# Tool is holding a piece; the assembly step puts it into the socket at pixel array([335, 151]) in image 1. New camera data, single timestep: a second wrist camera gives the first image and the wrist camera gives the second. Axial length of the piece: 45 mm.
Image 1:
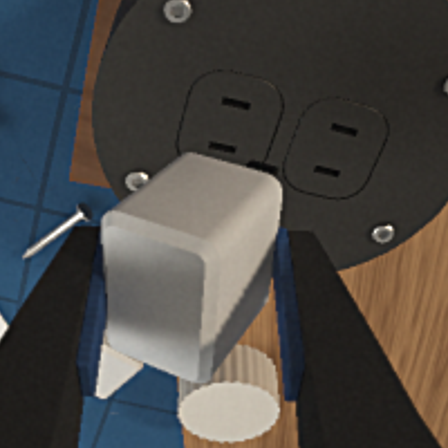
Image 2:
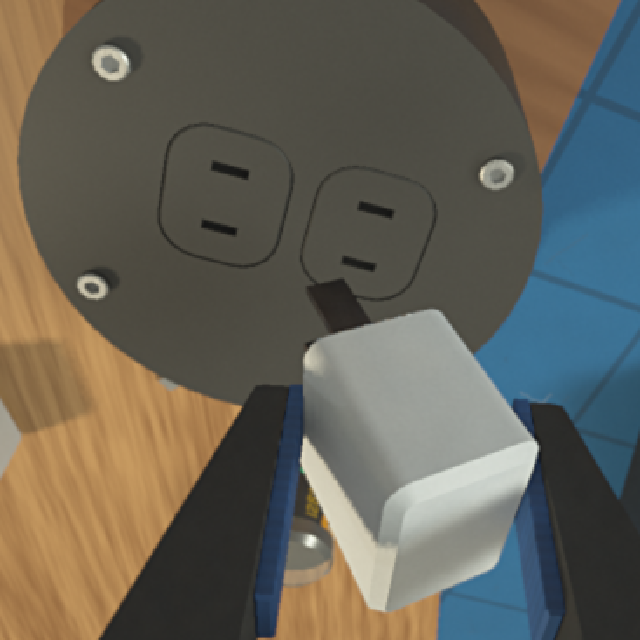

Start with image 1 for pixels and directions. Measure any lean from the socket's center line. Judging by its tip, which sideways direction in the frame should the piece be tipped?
Left
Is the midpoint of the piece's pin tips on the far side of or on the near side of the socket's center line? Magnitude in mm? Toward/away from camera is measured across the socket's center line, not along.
10 mm to the near side
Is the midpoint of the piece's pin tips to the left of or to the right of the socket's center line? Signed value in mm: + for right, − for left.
-18
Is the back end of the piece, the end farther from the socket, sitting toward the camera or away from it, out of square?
Toward the camera
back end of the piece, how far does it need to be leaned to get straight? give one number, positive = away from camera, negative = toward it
+14°
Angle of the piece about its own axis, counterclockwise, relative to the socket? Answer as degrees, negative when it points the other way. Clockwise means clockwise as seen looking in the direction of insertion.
12
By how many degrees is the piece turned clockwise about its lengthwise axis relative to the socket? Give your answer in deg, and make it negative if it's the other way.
-12
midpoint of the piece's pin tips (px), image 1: [262, 192]
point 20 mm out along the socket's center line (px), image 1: [348, 197]
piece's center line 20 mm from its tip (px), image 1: [220, 235]
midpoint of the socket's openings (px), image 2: [224, 199]
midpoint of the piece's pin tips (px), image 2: [322, 313]
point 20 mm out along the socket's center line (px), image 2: [202, 259]
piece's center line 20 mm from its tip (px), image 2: [373, 400]
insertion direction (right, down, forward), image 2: [0.00, -0.61, 0.79]
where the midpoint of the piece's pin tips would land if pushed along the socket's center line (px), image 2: [334, 229]
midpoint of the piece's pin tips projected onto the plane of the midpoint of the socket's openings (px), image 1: [255, 131]
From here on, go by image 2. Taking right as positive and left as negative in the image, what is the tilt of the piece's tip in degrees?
-28°
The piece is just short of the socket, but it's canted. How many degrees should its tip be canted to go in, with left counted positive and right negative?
-28°
